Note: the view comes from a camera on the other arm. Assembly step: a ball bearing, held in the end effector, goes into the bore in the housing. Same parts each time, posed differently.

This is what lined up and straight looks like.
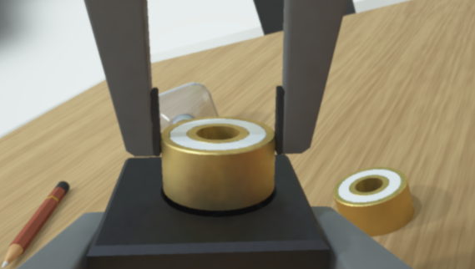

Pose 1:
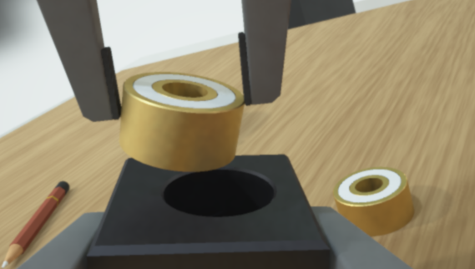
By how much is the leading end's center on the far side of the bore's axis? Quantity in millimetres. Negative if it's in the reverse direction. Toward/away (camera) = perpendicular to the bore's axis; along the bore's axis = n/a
-1.9
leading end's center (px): (178, 144)
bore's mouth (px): (218, 188)

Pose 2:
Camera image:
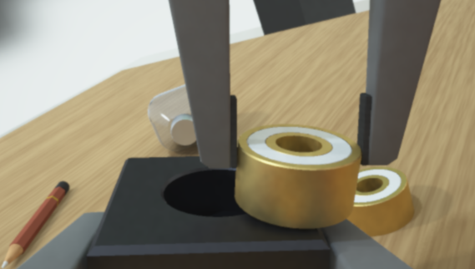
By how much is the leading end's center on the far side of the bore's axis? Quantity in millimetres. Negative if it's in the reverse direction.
-6.6
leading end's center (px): (293, 197)
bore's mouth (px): (218, 188)

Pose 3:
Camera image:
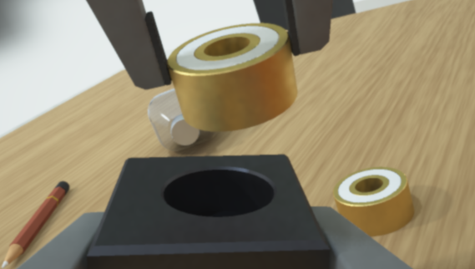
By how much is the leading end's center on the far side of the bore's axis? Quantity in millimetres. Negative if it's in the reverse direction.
0.9
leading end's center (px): (239, 100)
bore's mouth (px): (218, 188)

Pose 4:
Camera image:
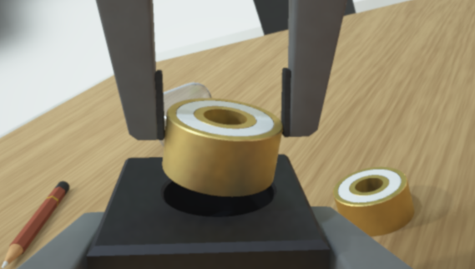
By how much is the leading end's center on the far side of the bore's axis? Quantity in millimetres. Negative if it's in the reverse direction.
0.0
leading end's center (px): (218, 168)
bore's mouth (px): (218, 188)

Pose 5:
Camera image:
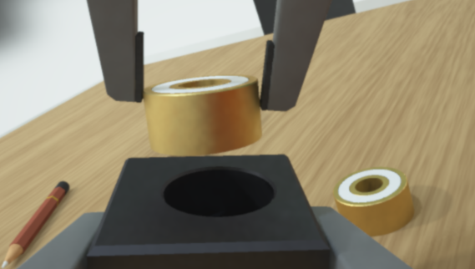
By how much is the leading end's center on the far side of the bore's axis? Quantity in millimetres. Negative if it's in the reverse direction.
2.2
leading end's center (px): (206, 138)
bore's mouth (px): (218, 188)

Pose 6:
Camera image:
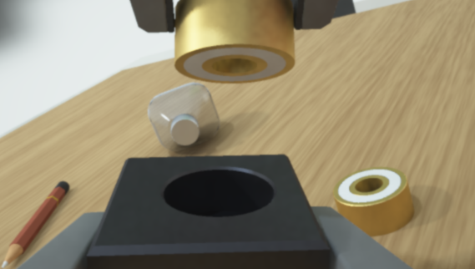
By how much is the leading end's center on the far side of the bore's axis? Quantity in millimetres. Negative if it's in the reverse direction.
0.9
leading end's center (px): (234, 66)
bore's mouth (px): (218, 188)

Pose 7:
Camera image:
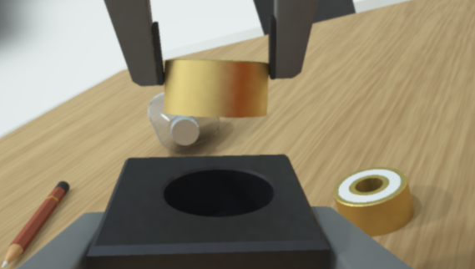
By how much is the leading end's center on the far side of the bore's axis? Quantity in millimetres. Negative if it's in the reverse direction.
15.7
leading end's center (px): (215, 113)
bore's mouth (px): (218, 188)
